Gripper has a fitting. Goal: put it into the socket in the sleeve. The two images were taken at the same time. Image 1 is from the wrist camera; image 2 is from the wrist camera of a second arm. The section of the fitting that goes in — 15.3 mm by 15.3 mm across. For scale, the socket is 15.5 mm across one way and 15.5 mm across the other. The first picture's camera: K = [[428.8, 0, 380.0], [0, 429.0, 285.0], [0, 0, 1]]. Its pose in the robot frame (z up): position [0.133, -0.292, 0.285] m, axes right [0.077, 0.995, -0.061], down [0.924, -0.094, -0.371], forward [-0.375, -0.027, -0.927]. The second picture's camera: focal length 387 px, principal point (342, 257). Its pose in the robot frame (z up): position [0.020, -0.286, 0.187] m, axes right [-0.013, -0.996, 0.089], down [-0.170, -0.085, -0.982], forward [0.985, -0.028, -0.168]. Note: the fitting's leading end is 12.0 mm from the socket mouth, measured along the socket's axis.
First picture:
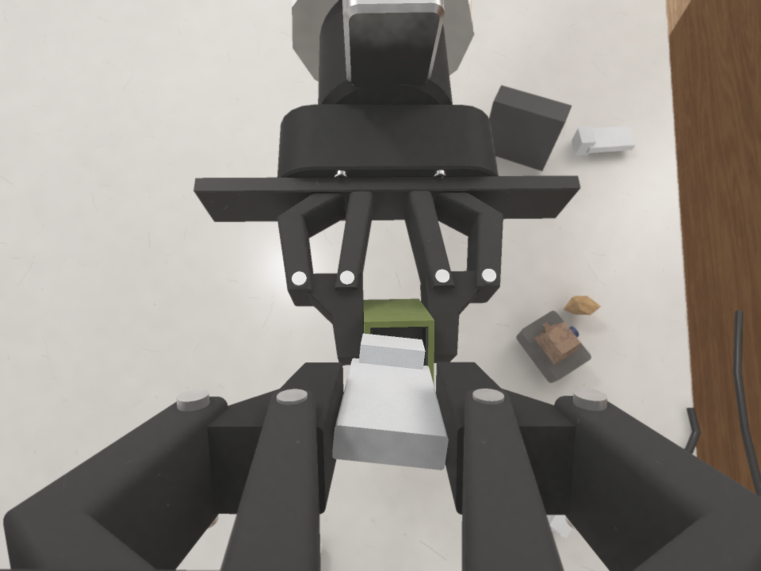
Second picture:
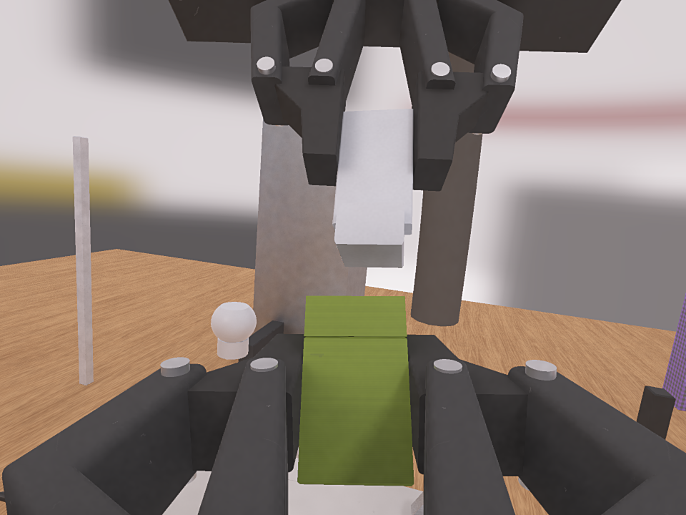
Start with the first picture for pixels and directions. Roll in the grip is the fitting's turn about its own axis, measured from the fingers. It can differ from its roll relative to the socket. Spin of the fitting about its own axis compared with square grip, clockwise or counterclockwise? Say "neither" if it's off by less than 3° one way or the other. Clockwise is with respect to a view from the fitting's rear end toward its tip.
Clockwise

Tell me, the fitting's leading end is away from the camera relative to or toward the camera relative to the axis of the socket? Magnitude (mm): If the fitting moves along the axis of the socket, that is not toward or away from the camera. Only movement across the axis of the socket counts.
Toward, 2.5 mm

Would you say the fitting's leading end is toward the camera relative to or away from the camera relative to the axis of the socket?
Toward

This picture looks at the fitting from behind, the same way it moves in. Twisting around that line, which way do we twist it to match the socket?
Counterclockwise.
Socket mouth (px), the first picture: (399, 355)
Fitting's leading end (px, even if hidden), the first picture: (389, 363)
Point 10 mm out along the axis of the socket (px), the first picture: (402, 367)
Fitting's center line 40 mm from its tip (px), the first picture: (389, 444)
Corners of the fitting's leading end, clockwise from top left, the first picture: (364, 334), (420, 340), (413, 392), (359, 387)
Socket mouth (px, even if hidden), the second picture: (355, 308)
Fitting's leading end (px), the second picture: (371, 256)
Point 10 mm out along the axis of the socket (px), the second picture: (355, 267)
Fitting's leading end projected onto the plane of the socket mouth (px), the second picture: (371, 306)
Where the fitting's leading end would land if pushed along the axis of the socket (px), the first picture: (386, 349)
